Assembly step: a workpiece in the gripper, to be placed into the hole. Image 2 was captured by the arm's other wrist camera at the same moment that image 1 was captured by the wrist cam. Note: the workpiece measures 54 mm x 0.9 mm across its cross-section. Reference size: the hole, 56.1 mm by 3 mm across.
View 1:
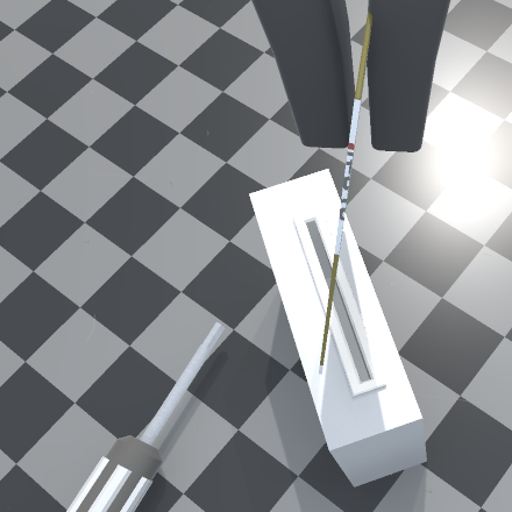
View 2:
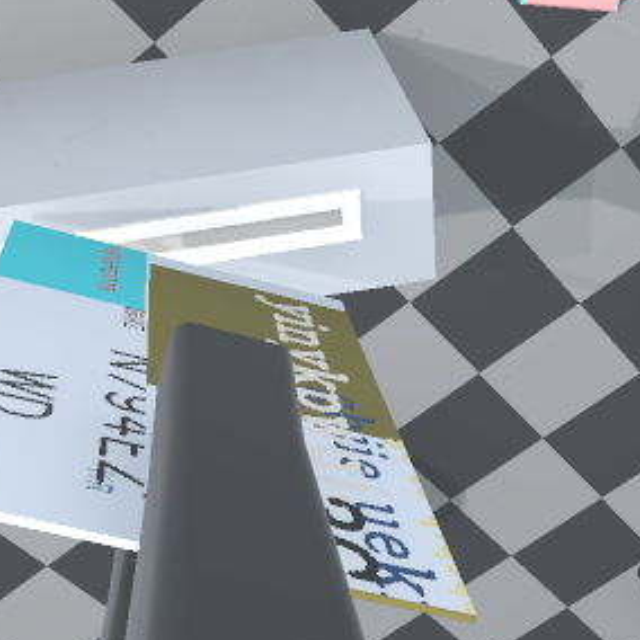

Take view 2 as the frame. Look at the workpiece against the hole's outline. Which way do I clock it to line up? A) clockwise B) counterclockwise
B
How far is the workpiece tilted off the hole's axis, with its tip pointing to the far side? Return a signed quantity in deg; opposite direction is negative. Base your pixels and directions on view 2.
15
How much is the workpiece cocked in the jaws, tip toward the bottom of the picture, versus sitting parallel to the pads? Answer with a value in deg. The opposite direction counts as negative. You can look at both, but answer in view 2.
11
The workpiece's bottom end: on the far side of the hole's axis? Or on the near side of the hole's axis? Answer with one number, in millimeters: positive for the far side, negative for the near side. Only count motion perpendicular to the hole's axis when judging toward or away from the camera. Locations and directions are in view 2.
1
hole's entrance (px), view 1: [336, 295]
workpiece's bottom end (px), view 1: [332, 290]
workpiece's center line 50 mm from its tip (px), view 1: [351, 156]
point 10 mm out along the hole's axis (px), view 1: [330, 277]
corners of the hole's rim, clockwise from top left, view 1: [305, 221], [314, 218], [370, 378], [360, 381]
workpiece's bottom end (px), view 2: [180, 263]
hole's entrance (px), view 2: [173, 245]
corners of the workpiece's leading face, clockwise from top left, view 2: [23, 221], [333, 298], [331, 303], [21, 226]
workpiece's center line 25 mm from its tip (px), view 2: [183, 318]
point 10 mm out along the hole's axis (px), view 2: [177, 279]
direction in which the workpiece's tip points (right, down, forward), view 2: [-0.06, -0.26, 0.96]
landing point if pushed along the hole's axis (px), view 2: [178, 247]
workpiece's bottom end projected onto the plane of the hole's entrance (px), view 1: [335, 298]
